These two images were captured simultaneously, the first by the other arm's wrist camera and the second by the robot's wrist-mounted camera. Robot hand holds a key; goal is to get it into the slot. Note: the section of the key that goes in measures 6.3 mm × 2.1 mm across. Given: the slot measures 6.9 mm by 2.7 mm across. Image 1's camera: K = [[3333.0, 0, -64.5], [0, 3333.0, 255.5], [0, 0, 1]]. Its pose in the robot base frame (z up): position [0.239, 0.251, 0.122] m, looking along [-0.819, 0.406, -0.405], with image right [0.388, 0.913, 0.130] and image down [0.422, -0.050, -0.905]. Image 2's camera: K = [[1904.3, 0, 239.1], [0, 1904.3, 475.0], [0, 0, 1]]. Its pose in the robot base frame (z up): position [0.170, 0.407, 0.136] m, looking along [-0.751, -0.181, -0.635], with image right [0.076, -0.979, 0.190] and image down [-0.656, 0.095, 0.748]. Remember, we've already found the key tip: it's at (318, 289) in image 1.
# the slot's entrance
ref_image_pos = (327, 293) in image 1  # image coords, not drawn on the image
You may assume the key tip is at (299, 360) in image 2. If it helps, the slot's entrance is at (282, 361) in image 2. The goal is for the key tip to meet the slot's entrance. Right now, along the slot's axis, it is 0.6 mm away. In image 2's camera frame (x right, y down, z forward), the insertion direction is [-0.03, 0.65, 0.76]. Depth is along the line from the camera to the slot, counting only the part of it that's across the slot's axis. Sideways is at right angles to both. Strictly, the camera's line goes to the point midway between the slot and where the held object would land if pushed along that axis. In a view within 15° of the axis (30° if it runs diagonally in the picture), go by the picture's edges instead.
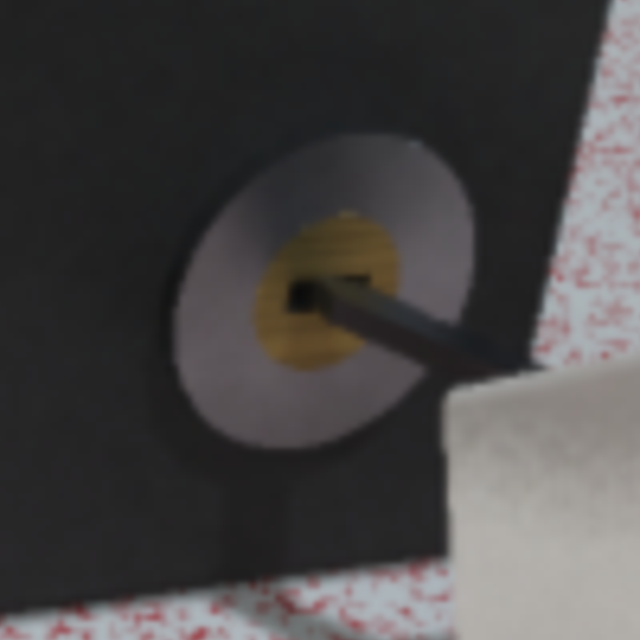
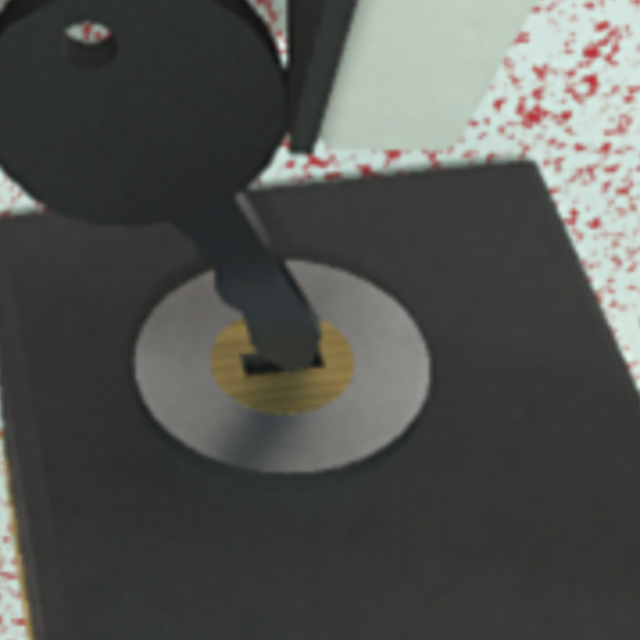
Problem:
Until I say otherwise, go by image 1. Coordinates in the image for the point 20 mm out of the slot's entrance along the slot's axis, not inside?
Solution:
(485, 422)
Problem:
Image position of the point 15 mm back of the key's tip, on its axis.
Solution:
(500, 369)
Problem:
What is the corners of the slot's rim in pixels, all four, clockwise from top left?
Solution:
(289, 280), (371, 272), (364, 306), (283, 314)
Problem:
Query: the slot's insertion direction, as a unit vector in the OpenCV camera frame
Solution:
[-0.43, -0.42, 0.80]
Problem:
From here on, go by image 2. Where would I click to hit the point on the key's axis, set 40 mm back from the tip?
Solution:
(79, 18)
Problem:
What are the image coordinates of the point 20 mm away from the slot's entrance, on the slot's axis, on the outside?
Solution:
(293, 179)
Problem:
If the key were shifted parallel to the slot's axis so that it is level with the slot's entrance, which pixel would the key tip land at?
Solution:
(299, 365)
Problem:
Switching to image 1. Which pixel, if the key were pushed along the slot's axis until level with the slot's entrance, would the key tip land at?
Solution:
(313, 285)
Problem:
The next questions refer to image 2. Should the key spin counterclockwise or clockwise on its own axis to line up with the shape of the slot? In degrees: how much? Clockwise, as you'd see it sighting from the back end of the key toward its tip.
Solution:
counterclockwise, 9°
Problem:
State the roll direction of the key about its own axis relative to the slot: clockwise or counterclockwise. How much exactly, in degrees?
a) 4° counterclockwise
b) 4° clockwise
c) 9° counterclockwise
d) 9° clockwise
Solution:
d
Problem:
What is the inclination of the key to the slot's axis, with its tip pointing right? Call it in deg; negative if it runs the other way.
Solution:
25
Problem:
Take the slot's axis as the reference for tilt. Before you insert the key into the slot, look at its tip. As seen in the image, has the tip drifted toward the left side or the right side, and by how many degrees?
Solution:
The right side, 25 degrees
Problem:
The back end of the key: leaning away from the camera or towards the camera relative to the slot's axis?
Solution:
towards
